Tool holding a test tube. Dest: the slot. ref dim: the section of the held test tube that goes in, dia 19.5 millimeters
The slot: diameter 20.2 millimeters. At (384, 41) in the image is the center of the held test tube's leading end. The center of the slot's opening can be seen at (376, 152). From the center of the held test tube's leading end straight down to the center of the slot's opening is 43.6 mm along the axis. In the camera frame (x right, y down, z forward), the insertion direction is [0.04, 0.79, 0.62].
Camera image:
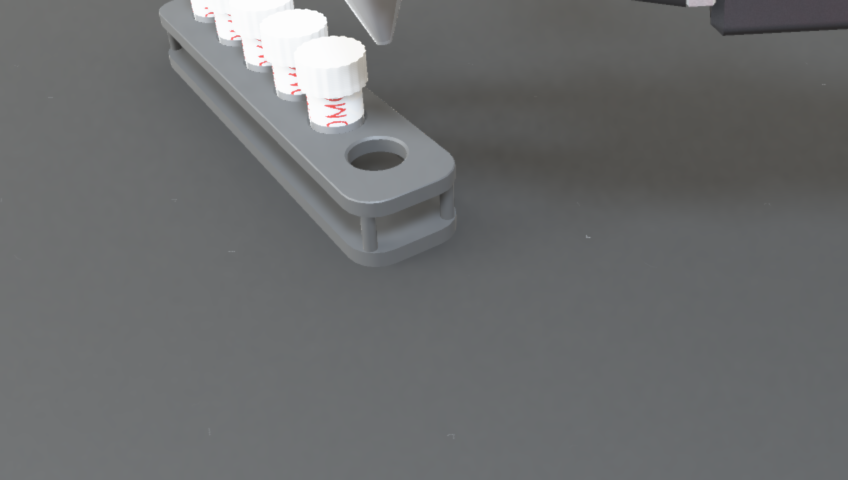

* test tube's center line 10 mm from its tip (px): (377, 10)
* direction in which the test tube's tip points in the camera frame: [0.16, 0.79, 0.59]
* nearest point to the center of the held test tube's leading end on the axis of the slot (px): (366, 33)
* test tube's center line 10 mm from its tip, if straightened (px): (381, 10)
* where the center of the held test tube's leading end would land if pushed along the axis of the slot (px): (392, 162)

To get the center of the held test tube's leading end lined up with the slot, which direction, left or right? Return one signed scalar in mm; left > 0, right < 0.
5.1

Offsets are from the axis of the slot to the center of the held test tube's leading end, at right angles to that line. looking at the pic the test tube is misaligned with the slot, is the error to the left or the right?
to the right

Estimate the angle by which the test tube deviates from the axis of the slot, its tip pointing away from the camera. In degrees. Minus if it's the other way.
-2

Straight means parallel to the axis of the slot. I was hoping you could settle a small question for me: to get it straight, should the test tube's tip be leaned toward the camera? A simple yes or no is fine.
No

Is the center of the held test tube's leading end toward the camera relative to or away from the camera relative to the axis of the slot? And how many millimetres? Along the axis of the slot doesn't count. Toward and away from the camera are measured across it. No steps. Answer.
6.4 mm toward
